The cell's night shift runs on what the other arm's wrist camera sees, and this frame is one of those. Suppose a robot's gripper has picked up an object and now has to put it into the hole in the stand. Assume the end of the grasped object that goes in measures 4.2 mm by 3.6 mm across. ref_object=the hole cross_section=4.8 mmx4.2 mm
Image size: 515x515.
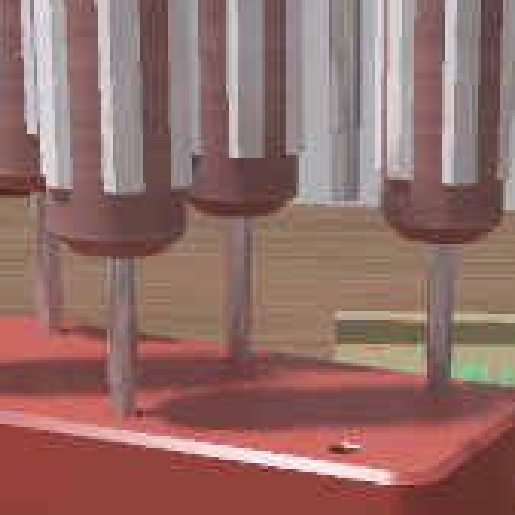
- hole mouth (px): (343, 448)
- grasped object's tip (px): (344, 199)
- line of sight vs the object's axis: 79°
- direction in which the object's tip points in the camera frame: [-0.07, 0.95, 0.32]
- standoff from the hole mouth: 36 mm
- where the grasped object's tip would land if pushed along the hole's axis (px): (343, 448)
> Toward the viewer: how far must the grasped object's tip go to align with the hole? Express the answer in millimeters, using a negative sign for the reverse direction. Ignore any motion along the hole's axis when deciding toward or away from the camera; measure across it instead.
0
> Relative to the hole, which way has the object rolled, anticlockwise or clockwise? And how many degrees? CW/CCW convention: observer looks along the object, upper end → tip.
Can't tell exactly from this view: somewhere between 41° clockwise and 5° anticlockwise. A closer look or another angle would help.
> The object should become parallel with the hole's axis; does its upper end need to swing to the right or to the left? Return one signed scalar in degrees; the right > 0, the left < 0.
0
